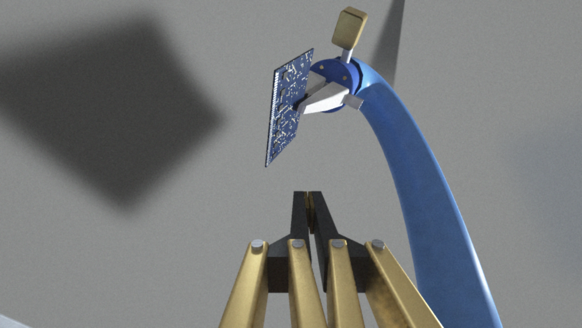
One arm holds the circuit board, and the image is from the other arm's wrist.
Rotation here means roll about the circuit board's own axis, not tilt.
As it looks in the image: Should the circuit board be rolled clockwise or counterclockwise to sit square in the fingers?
Clockwise
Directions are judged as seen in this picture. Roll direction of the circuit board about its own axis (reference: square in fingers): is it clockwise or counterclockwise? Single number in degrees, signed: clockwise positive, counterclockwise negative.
-5
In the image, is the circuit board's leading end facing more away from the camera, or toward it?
Toward
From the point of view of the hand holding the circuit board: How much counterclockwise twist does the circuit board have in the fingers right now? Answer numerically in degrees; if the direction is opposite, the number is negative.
-5
